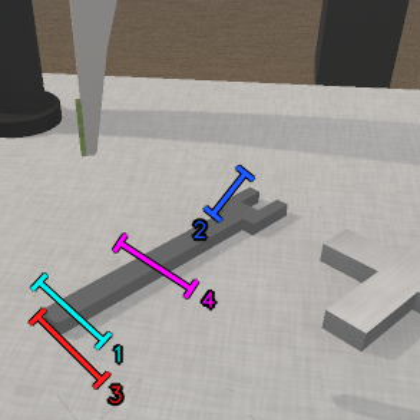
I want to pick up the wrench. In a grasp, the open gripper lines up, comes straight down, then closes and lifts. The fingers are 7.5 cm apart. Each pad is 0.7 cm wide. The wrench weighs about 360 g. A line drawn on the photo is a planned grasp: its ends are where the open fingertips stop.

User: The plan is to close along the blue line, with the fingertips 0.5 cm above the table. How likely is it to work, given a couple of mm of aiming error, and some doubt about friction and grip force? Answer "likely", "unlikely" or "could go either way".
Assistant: unlikely
